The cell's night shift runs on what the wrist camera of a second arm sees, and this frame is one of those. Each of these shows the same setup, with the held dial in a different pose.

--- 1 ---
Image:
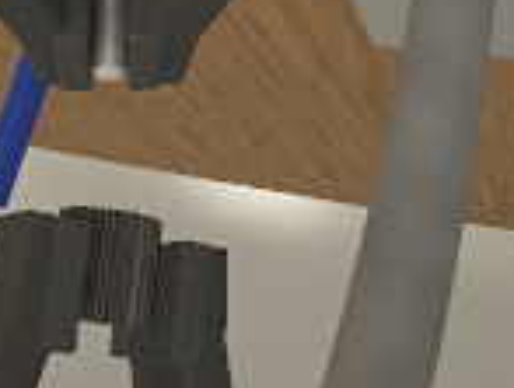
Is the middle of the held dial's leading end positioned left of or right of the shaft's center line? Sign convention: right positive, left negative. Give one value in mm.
0.0
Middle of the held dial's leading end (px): (111,217)
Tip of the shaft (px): (109,78)
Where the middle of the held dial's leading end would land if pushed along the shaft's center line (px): (110,77)
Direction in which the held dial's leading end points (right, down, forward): [0.11, -0.94, 0.32]

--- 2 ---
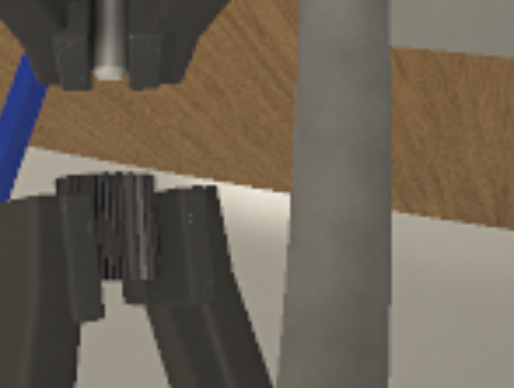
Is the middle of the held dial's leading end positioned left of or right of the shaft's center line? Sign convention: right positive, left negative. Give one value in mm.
-1.1
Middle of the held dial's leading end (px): (104,178)
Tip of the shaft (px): (109,78)
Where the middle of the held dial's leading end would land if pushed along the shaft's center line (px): (104,85)
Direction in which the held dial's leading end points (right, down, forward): [-0.05, -0.97, 0.23]

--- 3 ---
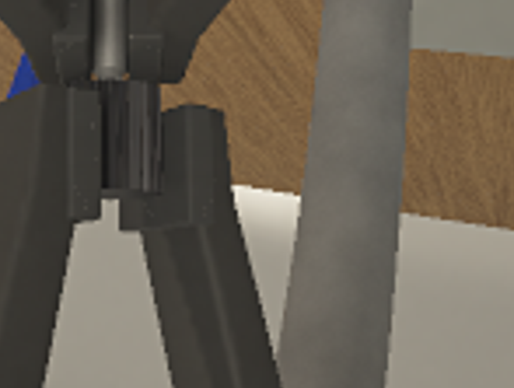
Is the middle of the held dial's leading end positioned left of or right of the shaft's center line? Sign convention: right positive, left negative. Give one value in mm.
0.0
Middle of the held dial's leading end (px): (110,91)
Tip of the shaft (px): (109,78)
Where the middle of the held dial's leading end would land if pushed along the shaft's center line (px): (110,77)
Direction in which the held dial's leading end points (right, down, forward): [-0.02, -0.97, 0.25]

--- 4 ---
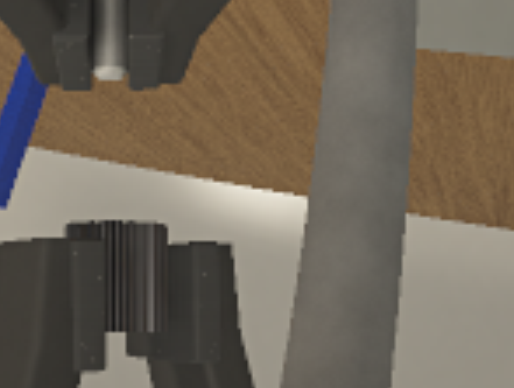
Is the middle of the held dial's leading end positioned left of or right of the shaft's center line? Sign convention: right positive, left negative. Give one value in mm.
+1.1
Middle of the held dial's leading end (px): (116,225)
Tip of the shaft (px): (109,78)
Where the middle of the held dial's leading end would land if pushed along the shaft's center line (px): (115,81)
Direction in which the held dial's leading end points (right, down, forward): [0.00, -0.96, 0.27]

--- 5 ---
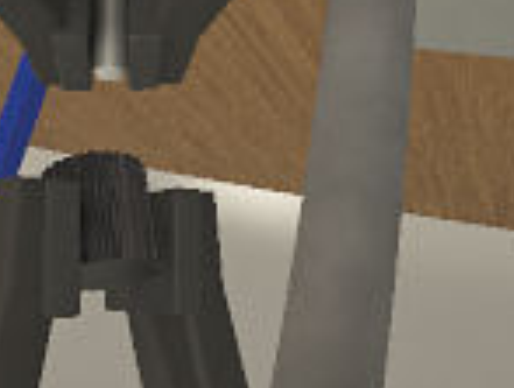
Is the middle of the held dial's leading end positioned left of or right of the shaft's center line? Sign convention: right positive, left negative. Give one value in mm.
-3.4
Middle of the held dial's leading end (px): (93,173)
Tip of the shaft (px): (109,78)
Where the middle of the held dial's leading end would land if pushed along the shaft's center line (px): (93,74)
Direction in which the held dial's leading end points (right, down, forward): [-0.13, -0.86, 0.49]

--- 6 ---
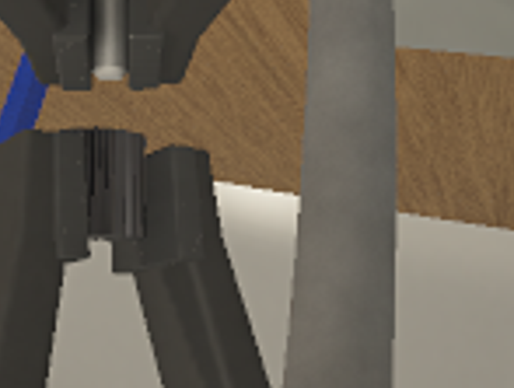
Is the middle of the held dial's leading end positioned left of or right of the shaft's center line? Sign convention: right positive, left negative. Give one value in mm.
-2.8
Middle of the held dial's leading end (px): (96,136)
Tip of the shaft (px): (109,78)
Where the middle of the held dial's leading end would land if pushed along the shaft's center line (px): (96,86)
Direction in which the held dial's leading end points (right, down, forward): [0.01, -0.97, 0.25]

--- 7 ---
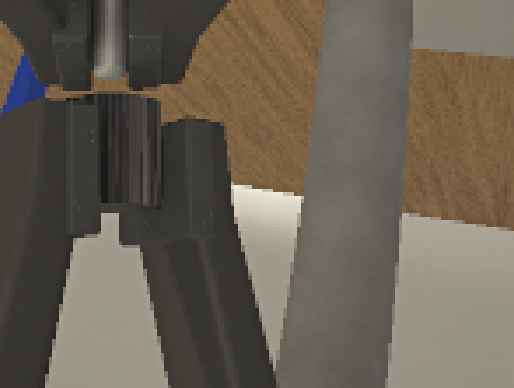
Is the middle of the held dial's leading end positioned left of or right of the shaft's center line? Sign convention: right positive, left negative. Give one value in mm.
0.0
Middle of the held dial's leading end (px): (110,105)
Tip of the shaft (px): (109,78)
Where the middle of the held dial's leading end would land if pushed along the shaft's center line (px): (109,78)
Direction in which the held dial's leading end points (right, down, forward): [-0.01, -0.97, 0.25]

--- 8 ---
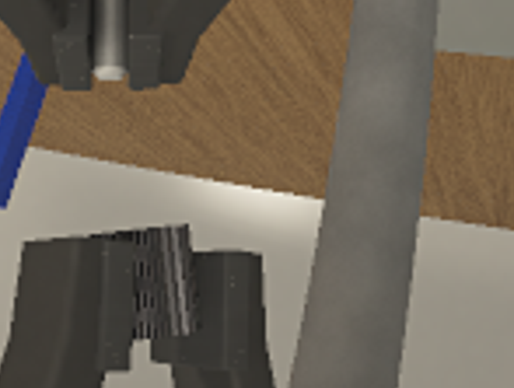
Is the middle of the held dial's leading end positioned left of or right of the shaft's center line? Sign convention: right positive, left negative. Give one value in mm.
+5.3
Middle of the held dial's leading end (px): (137,230)
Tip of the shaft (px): (109,78)
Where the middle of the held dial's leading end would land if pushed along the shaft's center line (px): (135,81)
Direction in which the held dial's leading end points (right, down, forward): [-0.11, -0.97, 0.20]
